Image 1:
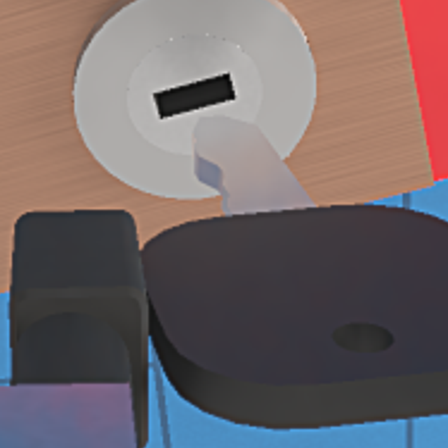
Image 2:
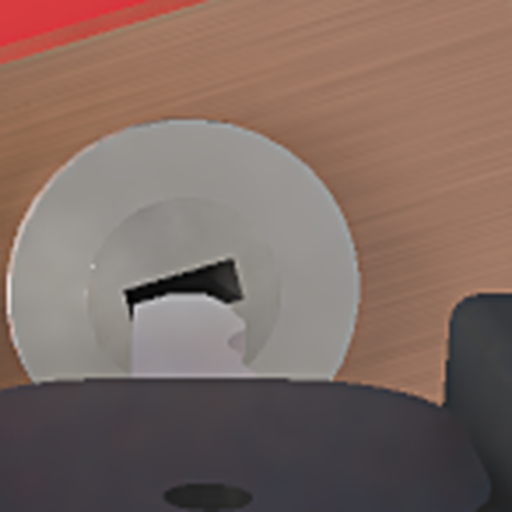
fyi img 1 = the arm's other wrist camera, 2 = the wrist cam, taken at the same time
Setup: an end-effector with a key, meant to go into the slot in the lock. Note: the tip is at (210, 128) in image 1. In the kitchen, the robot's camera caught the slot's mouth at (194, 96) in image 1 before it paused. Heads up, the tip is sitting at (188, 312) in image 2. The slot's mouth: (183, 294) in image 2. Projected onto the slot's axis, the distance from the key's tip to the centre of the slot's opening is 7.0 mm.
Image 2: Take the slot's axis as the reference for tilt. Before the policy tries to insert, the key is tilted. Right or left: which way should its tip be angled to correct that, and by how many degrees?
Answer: Left, 8.0 degrees

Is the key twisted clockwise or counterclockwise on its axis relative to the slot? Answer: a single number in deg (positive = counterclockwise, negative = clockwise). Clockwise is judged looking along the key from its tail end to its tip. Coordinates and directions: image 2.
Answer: -15.1

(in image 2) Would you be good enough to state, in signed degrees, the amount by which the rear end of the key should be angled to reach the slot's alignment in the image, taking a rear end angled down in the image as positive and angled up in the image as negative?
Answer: -6.3°

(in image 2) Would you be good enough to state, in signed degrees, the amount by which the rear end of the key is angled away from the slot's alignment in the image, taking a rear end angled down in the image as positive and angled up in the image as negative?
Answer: +6.3°
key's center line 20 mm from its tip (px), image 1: (270, 220)
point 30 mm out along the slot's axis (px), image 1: (226, 268)
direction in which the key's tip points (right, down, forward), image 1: [-0.10, -0.45, 0.89]
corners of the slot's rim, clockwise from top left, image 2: (123, 289), (232, 257), (244, 299), (134, 331)
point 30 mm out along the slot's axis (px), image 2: (277, 364)
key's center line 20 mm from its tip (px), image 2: (195, 399)
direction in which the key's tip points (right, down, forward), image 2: [0.19, -0.27, 0.94]
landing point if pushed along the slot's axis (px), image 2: (170, 298)
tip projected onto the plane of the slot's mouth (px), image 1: (203, 93)
